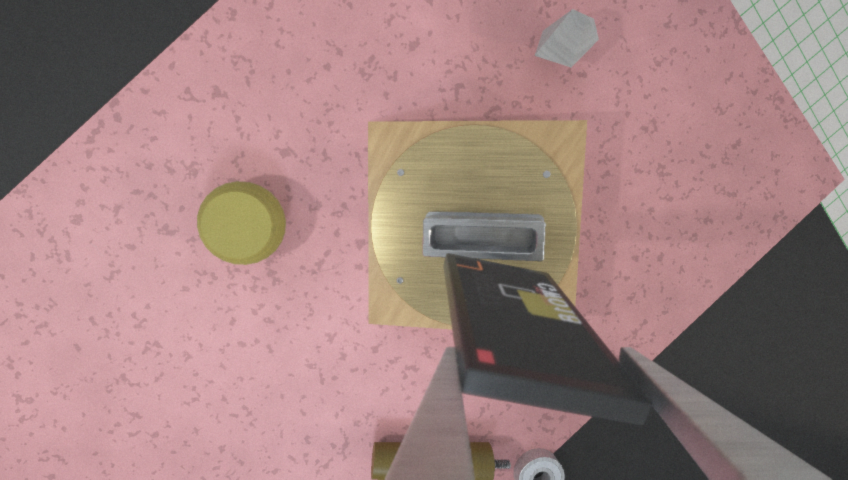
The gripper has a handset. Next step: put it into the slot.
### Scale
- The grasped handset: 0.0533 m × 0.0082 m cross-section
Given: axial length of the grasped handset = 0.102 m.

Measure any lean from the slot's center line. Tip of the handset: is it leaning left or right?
Left.

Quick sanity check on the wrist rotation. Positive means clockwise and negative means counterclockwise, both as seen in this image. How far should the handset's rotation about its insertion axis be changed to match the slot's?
-12°

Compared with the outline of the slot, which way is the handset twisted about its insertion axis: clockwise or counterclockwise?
It's twisted clockwise.

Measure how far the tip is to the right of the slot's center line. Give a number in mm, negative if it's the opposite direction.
7.7

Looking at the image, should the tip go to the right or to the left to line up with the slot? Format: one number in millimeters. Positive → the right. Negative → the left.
-7.7

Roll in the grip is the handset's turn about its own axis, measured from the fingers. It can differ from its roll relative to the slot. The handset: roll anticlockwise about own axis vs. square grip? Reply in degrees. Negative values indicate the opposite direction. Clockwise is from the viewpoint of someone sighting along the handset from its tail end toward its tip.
-12

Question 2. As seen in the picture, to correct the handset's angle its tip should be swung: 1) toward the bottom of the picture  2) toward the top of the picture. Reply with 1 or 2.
1

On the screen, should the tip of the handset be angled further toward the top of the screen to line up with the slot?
No

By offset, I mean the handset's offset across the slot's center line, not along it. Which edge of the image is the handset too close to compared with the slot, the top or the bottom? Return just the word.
bottom
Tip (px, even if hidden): (496, 270)
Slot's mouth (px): (482, 239)
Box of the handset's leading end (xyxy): [443, 253, 548, 286]
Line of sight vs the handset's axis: 22 degrees
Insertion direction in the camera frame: [0.15, -0.13, 0.98]
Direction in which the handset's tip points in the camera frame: [0.00, -0.28, 0.96]
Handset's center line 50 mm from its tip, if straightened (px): (497, 296)
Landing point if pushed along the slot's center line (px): (495, 261)
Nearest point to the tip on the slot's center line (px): (481, 245)
